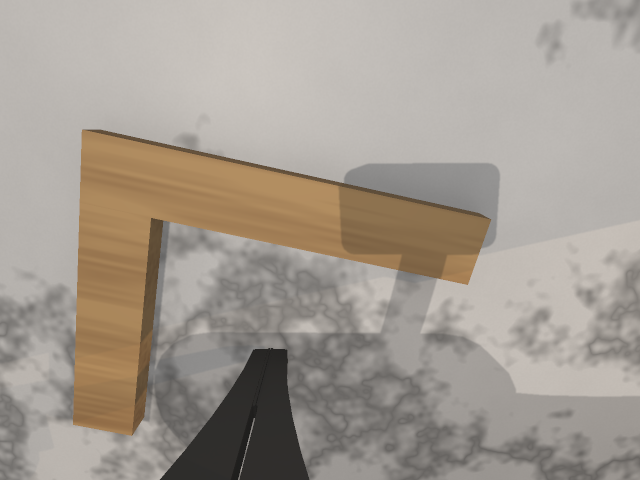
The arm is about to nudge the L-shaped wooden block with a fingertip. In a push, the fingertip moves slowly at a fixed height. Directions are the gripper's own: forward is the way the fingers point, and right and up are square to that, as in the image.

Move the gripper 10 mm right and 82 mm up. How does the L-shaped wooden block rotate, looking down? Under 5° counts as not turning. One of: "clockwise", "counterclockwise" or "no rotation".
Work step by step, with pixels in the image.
The push goes from (271, 353) to (290, 131).
In the image, it goes mostly up.
The center of mass is at (212, 258).
The push's line passes right of the center of mass.
Pushing up, right of the center of mass, turns it counterclockwise.
Answer: counterclockwise
